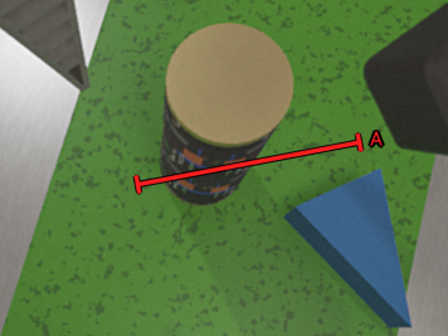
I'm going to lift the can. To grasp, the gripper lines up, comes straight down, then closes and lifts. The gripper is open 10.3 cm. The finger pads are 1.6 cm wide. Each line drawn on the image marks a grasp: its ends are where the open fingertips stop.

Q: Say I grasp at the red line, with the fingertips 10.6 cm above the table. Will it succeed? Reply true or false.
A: false
